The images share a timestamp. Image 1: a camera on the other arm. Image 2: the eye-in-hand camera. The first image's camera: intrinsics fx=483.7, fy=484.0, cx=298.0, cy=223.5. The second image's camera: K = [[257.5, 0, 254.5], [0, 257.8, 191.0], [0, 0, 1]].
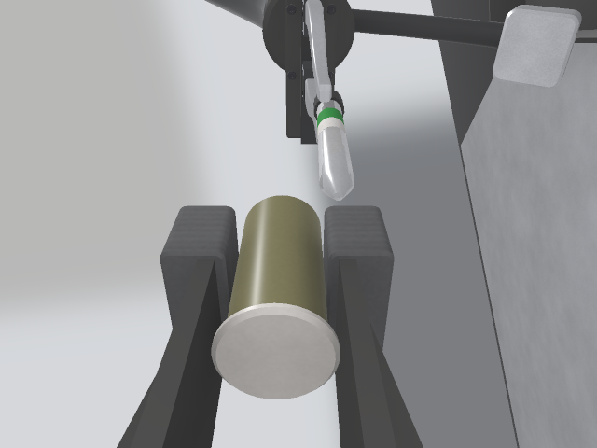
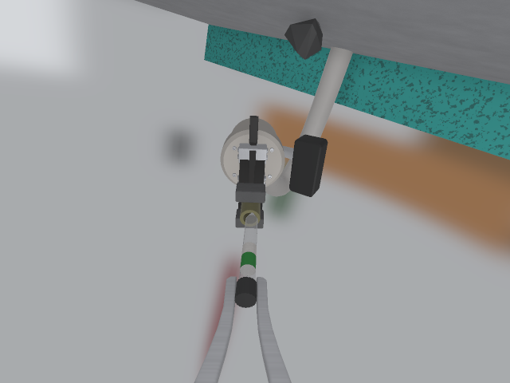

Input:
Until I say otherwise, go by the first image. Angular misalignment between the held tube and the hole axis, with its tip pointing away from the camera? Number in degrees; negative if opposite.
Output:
-1
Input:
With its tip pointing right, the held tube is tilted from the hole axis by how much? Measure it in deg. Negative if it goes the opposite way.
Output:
-1
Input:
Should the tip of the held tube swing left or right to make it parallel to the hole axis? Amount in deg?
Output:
right, 1°
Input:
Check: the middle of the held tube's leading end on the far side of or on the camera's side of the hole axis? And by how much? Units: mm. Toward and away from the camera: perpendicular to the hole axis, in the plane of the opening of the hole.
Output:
camera's side, 0.9 mm
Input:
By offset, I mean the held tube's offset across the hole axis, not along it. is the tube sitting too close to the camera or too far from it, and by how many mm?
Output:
too close to the camera, 0.9 mm
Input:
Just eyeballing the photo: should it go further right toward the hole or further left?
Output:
It should go further left.
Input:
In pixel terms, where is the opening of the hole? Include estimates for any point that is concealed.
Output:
[282, 229]
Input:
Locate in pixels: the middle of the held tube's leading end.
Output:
[338, 196]
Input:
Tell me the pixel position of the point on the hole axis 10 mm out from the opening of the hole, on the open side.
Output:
[283, 206]
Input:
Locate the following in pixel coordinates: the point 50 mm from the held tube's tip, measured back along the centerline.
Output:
[330, 126]
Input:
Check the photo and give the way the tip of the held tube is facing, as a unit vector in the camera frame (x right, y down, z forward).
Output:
[-0.02, 0.50, -0.86]
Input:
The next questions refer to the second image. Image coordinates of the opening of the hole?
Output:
[250, 218]
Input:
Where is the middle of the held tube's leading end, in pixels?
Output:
[252, 213]
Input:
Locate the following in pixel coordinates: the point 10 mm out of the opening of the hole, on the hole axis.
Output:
[249, 226]
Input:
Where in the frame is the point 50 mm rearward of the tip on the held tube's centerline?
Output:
[248, 262]
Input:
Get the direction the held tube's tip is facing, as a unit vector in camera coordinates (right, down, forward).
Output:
[0.03, -0.48, 0.88]
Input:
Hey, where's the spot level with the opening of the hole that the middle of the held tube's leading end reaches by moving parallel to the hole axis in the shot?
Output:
[252, 205]
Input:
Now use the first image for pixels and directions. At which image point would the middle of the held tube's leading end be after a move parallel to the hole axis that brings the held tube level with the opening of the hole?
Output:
[342, 222]
